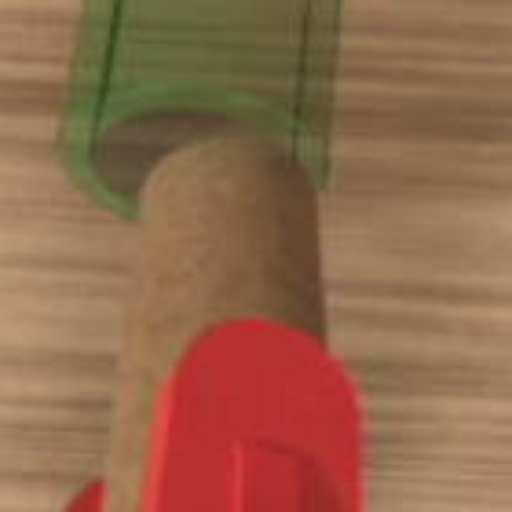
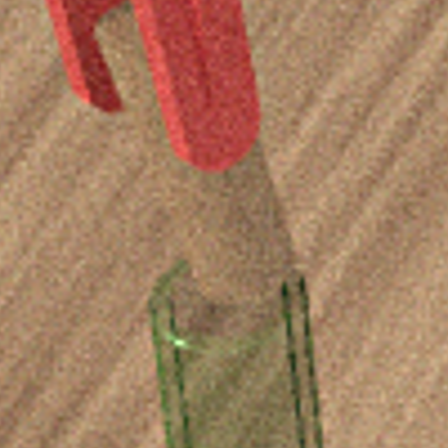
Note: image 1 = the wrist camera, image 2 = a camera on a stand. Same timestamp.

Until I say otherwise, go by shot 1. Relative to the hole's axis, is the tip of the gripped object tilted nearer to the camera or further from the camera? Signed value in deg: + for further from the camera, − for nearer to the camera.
17
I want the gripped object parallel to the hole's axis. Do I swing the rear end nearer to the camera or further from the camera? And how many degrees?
Further, 17°
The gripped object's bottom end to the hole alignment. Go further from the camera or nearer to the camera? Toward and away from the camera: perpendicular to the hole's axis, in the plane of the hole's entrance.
Nearer
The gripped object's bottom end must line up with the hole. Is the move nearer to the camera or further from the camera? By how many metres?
Nearer, 0.0013 m
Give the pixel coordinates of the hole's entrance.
[191, 167]
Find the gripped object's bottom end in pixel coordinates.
[228, 205]
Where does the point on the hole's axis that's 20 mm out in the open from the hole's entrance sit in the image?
[155, 448]
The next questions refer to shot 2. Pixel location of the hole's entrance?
[228, 296]
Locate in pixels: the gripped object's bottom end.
[248, 273]
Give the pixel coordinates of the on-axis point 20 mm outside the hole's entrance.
[212, 164]
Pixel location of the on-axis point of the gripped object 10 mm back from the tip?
[221, 200]
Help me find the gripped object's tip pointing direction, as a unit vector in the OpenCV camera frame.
[0.28, 0.86, 0.43]
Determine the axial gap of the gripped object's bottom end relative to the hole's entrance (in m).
0.0018 m
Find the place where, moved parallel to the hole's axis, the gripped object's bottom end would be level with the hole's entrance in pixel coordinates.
[250, 285]
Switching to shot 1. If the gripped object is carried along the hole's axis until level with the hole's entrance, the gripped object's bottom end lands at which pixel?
[231, 182]
